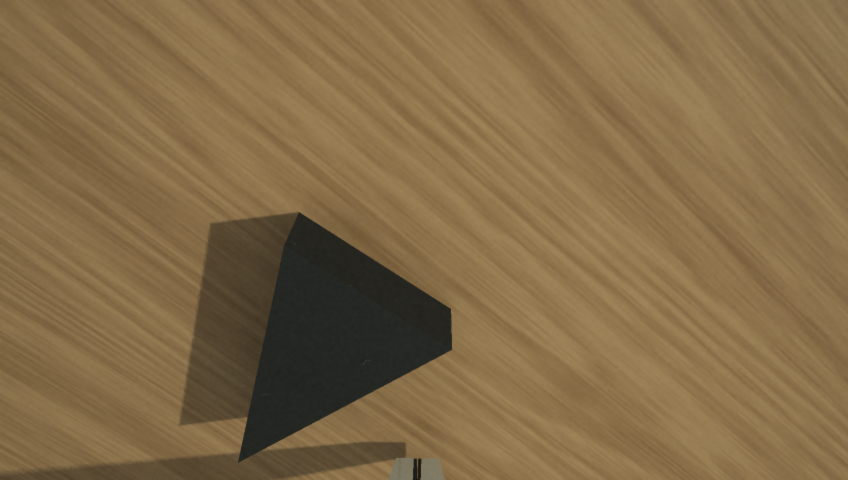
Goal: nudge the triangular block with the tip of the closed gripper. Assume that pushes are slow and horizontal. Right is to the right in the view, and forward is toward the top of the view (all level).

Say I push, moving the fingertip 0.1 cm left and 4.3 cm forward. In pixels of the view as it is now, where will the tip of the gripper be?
(413, 291)

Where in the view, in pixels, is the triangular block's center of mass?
(328, 337)

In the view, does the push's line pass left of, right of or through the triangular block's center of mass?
Right of it

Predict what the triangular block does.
It slides, and turns counterclockwise by about 35° (seen from above).
